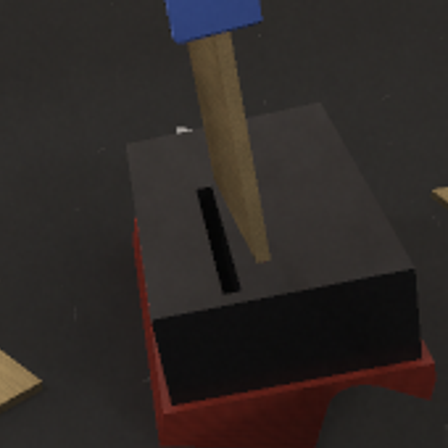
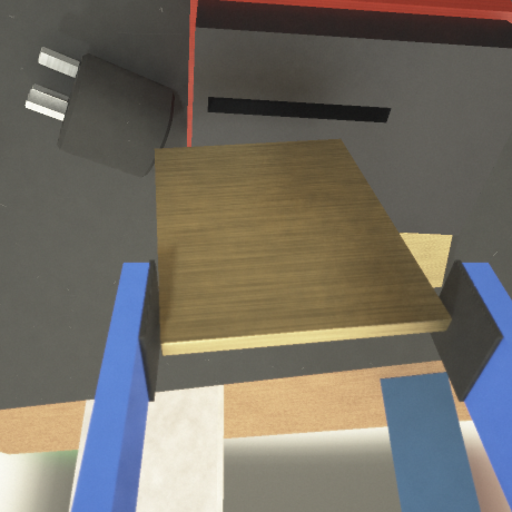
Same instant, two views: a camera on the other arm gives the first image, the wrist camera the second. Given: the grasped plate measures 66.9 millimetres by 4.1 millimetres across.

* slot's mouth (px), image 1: [216, 235]
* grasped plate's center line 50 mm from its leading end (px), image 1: [211, 67]
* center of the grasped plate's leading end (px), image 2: [248, 148]
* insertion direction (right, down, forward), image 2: [0.00, -0.67, 0.74]
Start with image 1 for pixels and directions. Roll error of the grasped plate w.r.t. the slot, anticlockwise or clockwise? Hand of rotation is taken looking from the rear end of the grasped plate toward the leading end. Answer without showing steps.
anticlockwise
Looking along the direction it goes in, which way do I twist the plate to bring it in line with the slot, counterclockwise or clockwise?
Twist it 3.6° clockwise.
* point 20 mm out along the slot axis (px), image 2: [306, 135]
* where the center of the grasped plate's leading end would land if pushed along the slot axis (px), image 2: [246, 125]
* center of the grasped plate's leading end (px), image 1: [239, 215]
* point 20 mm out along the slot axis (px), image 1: [207, 186]
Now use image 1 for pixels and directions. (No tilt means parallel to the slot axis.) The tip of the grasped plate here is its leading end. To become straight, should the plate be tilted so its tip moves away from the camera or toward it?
It should be tilted so its tip moves away from the camera.
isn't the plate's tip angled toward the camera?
yes
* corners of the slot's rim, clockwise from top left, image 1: [195, 189], [211, 186], [241, 291], [222, 294]
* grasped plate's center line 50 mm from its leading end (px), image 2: [276, 236]
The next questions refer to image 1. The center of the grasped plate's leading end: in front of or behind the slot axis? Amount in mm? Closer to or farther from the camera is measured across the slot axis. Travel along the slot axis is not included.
in front, 19 mm
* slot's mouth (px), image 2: [299, 110]
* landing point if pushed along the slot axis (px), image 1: [247, 261]
